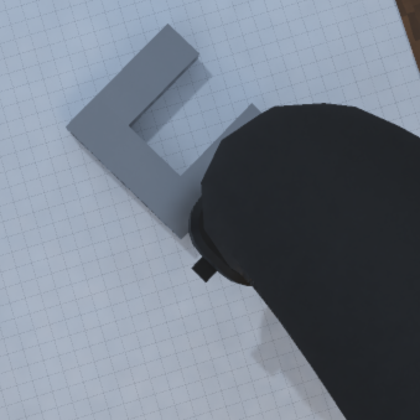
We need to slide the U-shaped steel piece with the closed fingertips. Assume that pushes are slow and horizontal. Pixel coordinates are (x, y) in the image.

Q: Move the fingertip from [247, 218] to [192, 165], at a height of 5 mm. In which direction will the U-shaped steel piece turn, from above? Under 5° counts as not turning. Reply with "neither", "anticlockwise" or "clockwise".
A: neither
